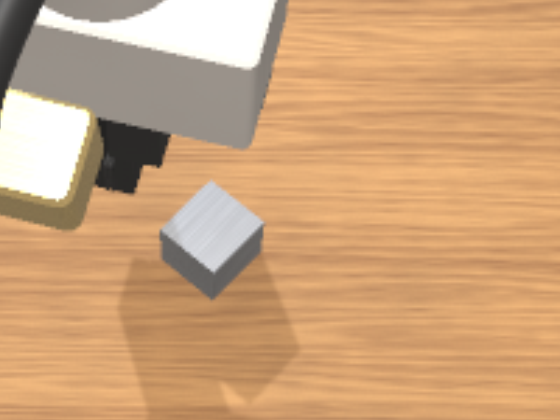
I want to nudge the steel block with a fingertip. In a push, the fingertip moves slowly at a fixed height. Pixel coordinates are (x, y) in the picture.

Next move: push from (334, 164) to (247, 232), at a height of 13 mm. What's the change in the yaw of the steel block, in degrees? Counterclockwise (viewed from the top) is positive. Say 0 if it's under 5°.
-27
